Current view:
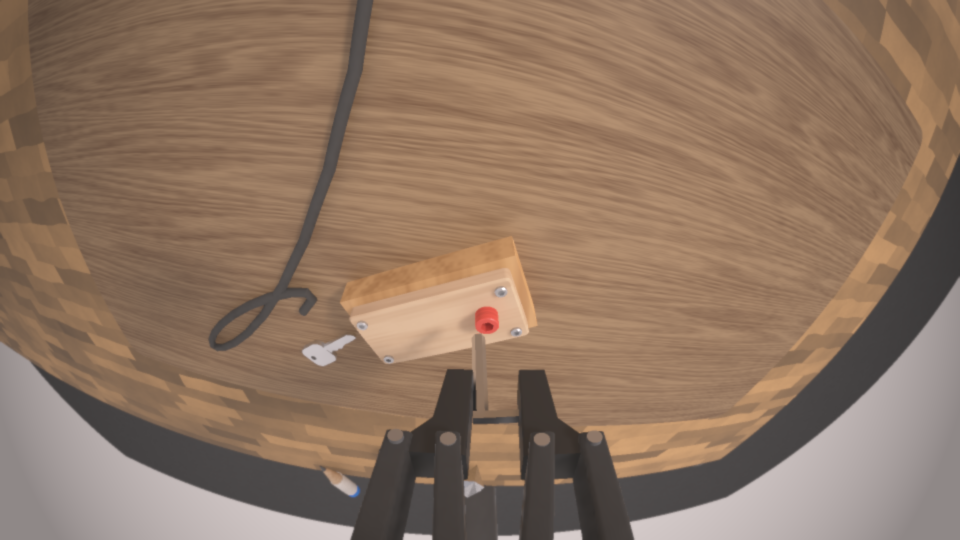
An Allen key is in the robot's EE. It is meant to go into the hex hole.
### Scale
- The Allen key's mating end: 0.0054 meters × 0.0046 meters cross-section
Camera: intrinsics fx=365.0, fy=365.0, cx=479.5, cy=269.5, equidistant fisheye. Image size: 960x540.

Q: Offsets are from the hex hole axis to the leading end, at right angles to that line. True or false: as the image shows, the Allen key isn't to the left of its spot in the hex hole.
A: False
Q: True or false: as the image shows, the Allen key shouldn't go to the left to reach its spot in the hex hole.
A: True
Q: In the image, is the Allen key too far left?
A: Yes
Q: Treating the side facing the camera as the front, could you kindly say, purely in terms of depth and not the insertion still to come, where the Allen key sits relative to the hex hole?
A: In front of it
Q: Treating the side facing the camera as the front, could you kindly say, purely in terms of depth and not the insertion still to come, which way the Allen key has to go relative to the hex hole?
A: Toward the back
